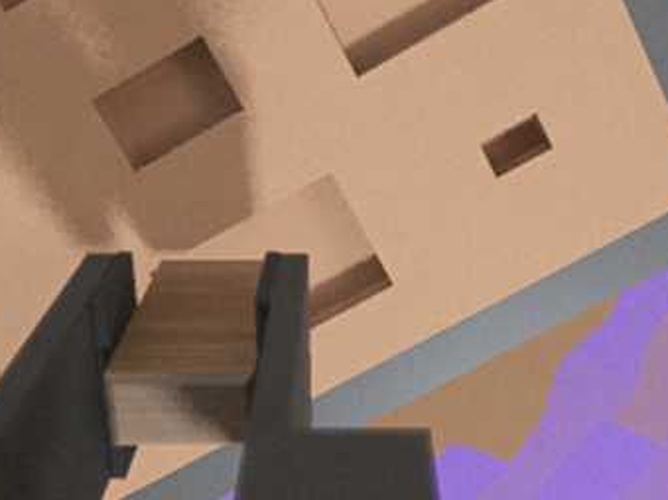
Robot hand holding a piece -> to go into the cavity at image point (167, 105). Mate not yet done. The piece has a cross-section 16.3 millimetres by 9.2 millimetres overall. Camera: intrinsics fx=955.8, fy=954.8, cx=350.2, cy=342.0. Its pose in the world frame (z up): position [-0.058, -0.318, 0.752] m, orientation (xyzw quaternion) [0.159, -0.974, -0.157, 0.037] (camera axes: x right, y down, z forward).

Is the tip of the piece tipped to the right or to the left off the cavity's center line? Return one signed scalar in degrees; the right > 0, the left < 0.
1

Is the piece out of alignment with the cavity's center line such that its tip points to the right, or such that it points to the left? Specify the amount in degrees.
right, 1 deg

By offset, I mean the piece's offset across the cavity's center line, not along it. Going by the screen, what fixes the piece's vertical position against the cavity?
Bring it higher

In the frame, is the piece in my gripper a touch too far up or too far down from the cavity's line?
down

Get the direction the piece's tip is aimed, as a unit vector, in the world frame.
[0.02, -0.13, -0.99]

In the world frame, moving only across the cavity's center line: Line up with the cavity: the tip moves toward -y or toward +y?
-y

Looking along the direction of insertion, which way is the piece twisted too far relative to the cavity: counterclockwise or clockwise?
clockwise

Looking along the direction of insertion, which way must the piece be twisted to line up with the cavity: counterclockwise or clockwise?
counterclockwise

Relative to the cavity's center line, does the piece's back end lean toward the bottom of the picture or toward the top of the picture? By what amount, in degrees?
down, 7 deg

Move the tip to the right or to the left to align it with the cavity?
left

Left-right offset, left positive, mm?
-8.0 mm

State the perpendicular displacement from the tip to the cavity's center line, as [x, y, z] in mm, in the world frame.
[15.5, -20.8, 0.0]
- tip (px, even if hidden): (221, 287)
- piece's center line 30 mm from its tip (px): (189, 386)
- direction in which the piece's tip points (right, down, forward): [0.00, -0.43, 0.90]
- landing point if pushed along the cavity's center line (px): (229, 268)
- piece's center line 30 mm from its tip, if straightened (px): (193, 356)
